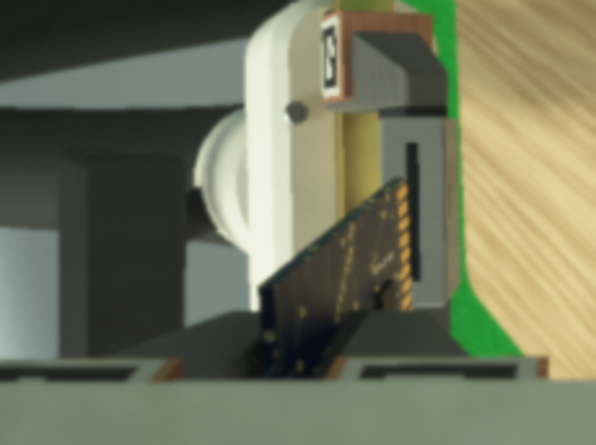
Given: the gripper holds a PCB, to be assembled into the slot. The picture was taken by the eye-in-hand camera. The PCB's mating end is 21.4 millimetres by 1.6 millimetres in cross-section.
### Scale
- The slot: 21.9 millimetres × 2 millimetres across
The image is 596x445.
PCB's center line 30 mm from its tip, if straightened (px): (362, 293)

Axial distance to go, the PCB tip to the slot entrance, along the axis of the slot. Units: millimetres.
Unclear from nearly end-on: probably 25 to 43 mm. A look from the side would help.

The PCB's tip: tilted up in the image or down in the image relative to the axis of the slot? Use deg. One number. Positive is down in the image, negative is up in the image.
-11

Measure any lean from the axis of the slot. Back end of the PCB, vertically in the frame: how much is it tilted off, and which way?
11°, down
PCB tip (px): (403, 259)
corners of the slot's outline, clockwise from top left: (405, 142), (418, 142), (420, 281), (407, 281)

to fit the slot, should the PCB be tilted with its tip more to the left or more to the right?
left

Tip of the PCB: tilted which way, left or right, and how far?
8° to the right
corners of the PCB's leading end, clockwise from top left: (393, 177), (406, 177), (413, 339), (401, 338)

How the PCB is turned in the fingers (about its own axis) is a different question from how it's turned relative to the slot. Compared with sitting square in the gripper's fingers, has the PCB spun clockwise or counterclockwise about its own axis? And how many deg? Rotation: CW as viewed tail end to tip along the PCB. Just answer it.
counterclockwise, 1°
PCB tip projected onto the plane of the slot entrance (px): (432, 237)
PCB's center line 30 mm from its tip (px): (321, 348)

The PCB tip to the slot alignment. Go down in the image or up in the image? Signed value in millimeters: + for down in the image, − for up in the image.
-3.9
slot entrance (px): (413, 212)
